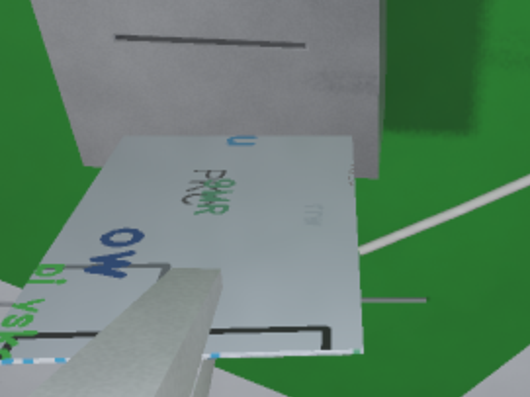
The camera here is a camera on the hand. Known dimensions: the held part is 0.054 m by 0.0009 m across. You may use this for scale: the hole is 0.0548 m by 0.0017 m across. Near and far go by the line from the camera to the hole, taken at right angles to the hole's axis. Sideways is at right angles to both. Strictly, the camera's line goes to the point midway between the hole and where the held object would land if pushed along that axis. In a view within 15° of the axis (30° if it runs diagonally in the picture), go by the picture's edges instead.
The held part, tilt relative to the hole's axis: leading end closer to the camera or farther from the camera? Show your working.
Leading end at x=239, y=137
50 mm back along its center line: x=210, y=236
If it were straight, that would be at x=190, y=290
The difference has a component of 49.5 px closer to the camera
At about 3.59 px/mm, that's 49.5 / 3.59 = 13.8 mm
Its rear end leans asin(13.8 / 50) = 16° that way, so its leading end points farther from the camera
So: farther
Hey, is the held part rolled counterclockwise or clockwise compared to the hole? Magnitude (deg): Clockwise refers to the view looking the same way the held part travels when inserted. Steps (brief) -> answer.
Across its leading end, its midline runs from x=130, y=137 to x=346, y=136
Matched to the hole, that would run from x=130, y=137 to x=346, y=136
So it's rolled about 0°
So: 0°
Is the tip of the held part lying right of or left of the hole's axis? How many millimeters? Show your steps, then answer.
Leading end at x=239, y=137, hole at x=210, y=42
Gap along the axis ≈ 47.5 mm
Pushed straight in, it lands at x=271, y=38
Its miss has a component of 55.4 px right
Scale that way ≈ 3.64 px/mm
Offset = 55.4 / 3.64 = 15.2 mm
So: right, 15.2 mm
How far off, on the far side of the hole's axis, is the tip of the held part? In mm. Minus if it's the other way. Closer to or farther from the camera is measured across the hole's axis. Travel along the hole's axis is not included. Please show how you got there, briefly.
Leading end at x=239, y=137, hole at x=210, y=42
Gap along the axis ≈ 47.5 mm
Pushed straight in, it lands at x=271, y=38
Its miss has a component of 27.3 px closer to the camera
Scale that way ≈ 2.98 px/mm
Offset = 27.3 / 2.98 = 9.2 mm
So: -9.2
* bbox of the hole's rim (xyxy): [116, 35, 303, 49]
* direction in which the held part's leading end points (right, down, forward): [-0.09, -0.47, 0.88]
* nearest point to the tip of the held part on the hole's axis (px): x=167, y=141
